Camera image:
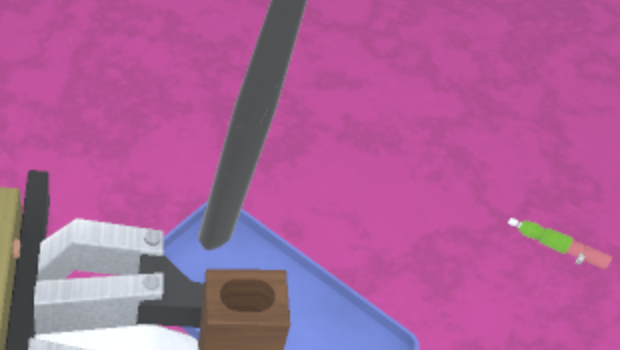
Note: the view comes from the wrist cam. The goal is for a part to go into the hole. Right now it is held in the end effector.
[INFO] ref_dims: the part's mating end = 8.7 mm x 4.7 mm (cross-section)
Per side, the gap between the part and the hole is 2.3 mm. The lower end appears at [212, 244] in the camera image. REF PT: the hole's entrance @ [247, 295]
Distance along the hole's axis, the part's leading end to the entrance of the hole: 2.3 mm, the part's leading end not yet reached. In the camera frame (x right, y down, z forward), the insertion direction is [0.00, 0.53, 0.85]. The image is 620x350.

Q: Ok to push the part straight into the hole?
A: No. Swing the part's back end 6° left and 5° to the far side, pivoting on its lower end. Twist it 23° clockwise, as seen from its back end. Move the part 10.2 mm right and 12.0 mm to the near side. Then push it straight in.

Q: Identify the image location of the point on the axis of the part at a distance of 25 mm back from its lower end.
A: [230, 186]

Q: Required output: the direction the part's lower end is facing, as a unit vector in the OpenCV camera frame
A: [-0.09, 0.43, 0.90]

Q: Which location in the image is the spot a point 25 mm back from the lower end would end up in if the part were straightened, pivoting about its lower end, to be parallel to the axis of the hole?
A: [219, 176]

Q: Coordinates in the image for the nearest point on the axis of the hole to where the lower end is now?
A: [248, 289]
